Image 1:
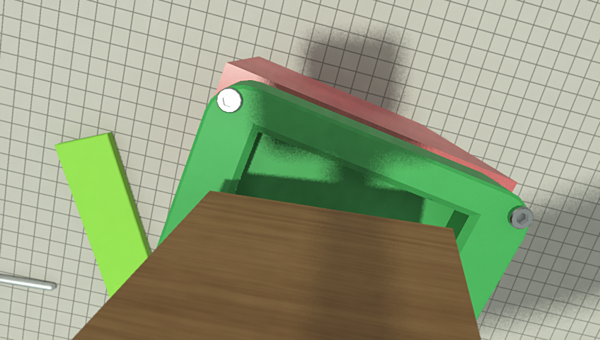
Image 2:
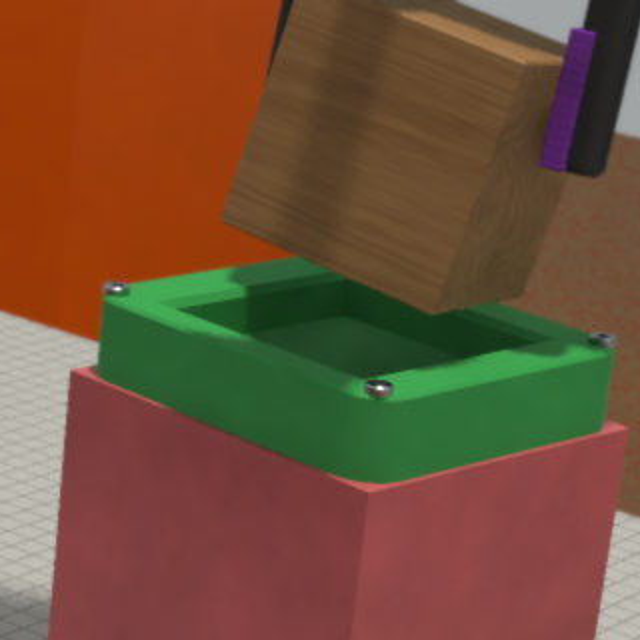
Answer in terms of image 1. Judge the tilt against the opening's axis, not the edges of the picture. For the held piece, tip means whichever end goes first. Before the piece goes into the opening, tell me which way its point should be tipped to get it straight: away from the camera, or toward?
Away

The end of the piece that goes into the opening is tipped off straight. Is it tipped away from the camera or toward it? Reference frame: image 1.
toward

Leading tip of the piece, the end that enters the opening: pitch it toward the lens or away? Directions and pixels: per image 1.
Away

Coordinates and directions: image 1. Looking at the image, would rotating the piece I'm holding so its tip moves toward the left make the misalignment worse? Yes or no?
No

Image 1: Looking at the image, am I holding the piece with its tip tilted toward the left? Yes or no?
No

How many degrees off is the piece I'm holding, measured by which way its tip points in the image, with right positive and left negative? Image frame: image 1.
12°

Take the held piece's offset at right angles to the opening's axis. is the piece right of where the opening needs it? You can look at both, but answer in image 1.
no

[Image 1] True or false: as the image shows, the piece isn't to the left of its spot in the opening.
False

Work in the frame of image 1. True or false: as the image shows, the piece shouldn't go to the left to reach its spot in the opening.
True

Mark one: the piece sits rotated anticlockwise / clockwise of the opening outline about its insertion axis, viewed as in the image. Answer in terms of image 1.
anticlockwise

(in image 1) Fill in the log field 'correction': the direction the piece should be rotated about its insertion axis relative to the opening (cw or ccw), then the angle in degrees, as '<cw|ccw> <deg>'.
cw 17

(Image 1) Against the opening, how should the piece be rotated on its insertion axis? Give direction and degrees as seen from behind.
Clockwise 17°
